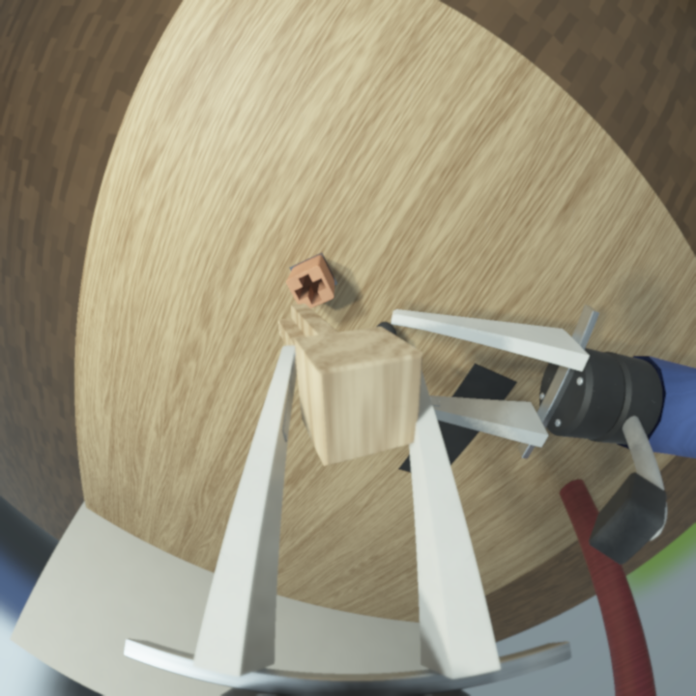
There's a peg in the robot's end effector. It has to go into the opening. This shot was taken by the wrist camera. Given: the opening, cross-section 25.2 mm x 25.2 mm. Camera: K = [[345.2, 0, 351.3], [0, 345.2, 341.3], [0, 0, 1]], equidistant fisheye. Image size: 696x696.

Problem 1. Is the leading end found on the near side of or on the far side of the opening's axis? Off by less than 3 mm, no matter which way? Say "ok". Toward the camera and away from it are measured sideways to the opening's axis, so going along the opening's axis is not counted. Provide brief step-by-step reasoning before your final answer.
Leading end at [299, 324], opening at [310, 289]
Gap along the axis ≈ 87.9 mm
Pushed straight in, it lands at [310, 282]
Its miss has a component of 6.5 px to the near side
Scale that way ≈ 1.17 px/mm
Offset = 6.5 / 1.17 = 5.6 mm
Answer: Near side
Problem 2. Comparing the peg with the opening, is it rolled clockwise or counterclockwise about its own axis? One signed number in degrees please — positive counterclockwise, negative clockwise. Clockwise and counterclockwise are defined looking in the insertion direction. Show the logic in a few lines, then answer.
Across its leading end, its midline runs from [278, 326] to [319, 321]
Matched to the opening, that would run from [281, 334] to [316, 313]
So it's rolled about 24° clockwise
Answer: -24
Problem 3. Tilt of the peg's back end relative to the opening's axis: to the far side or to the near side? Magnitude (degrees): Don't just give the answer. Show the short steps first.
Leading end at [299, 324]
50 mm back along its center line: [323, 352]
If it were straight, that would be at [288, 367]
The difference has a component of 19.1 px to the near side
At about 1.96 px/mm, that's 19.1 / 1.96 = 9.7 mm
Its back end leans asin(9.7 / 50) = 11° that way, so its leading end points to the far side
Answer: Near side, 11°
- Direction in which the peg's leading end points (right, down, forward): [-0.35, -0.30, 0.89]
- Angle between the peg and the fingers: 31°
